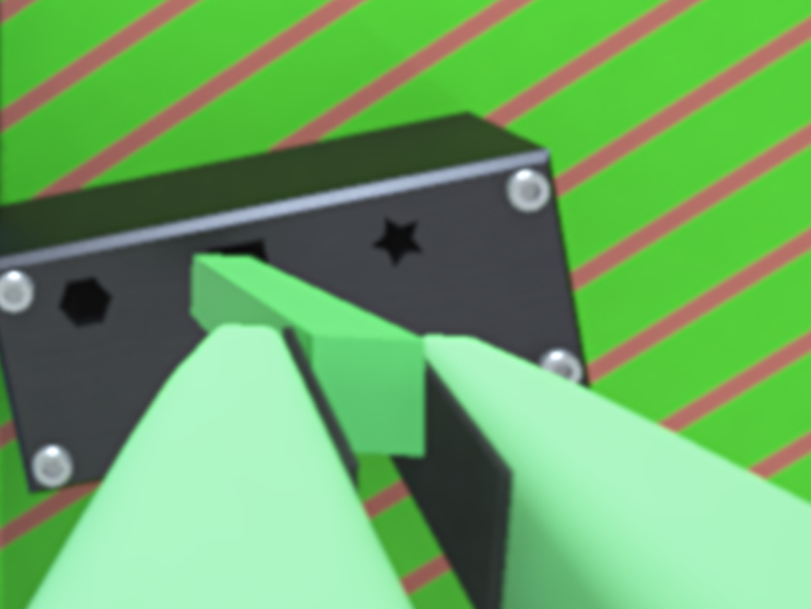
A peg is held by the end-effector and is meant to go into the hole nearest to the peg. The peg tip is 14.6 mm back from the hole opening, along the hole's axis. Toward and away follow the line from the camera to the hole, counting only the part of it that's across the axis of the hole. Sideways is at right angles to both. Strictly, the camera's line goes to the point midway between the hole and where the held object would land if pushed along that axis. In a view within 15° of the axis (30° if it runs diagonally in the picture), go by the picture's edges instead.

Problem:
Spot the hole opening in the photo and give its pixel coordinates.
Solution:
(240, 271)
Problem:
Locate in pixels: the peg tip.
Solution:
(221, 285)
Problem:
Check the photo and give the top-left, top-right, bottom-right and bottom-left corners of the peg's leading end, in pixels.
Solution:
(193, 255), (250, 258), (248, 316), (191, 313)
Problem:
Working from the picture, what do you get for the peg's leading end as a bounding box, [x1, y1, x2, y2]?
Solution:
[191, 255, 250, 316]
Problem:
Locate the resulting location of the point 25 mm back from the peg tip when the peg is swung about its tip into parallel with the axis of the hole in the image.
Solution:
(242, 344)
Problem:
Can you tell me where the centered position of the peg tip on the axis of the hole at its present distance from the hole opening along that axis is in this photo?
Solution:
(253, 300)
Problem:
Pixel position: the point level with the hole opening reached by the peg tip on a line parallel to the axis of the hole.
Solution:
(211, 258)
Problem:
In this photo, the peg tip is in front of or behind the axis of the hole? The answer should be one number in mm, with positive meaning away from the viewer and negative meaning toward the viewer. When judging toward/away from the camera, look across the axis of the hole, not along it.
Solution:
-4
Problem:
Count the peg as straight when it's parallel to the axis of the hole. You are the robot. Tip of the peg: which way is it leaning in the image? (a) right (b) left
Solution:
b
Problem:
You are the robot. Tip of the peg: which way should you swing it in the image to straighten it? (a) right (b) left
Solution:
a
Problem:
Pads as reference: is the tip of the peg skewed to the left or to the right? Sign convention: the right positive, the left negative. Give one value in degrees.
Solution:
-1
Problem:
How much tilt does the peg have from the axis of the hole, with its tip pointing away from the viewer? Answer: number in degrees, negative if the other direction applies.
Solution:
11
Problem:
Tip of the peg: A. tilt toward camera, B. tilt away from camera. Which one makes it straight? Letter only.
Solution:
A
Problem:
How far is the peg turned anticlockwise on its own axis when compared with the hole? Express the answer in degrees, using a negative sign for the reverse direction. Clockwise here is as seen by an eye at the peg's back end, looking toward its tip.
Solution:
-15
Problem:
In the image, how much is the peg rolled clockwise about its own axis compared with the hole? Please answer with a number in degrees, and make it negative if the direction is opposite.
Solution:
15
